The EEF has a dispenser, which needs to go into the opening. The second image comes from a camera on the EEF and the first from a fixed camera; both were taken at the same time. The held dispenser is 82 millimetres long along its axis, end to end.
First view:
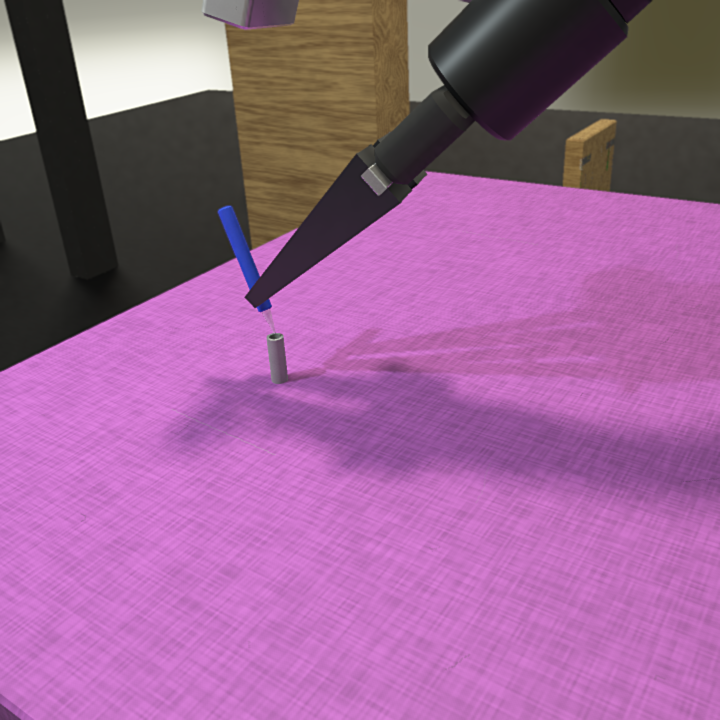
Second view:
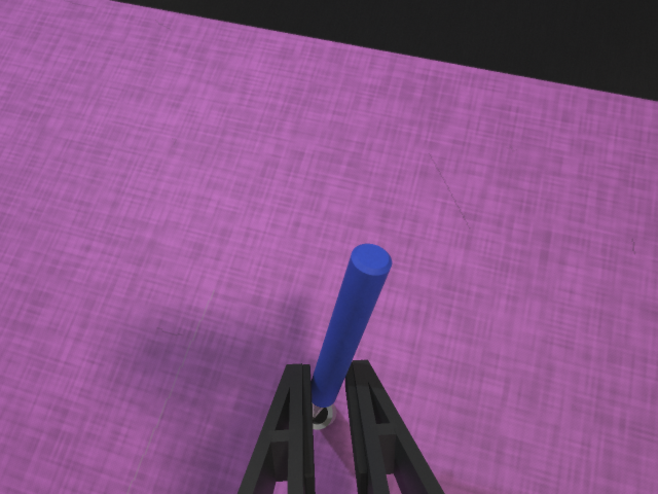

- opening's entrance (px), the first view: (274, 336)
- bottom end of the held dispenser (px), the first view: (275, 333)
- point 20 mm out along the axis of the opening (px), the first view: (271, 307)
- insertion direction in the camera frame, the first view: [0.06, 0.88, 0.47]
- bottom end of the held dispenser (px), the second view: (314, 415)
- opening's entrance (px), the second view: (317, 413)
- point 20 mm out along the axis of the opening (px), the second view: (312, 413)
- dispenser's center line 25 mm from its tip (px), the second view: (327, 380)
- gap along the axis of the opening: 2.5 mm
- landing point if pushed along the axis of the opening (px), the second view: (314, 415)
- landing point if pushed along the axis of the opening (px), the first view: (275, 337)
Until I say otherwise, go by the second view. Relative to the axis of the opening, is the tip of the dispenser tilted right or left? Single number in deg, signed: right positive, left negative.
-13
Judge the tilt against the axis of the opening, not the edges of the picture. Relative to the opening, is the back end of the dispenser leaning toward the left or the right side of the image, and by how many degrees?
Toward the right side, 13 degrees
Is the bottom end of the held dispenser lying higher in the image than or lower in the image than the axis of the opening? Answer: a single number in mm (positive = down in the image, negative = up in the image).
0.8
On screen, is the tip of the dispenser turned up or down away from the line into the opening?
down
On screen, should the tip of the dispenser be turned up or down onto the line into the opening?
up
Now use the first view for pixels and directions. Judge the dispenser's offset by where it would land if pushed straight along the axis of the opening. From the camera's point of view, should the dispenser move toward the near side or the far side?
Toward the far side.
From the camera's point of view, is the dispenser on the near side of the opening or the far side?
The near side.
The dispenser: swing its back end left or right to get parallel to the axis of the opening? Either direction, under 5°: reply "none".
right
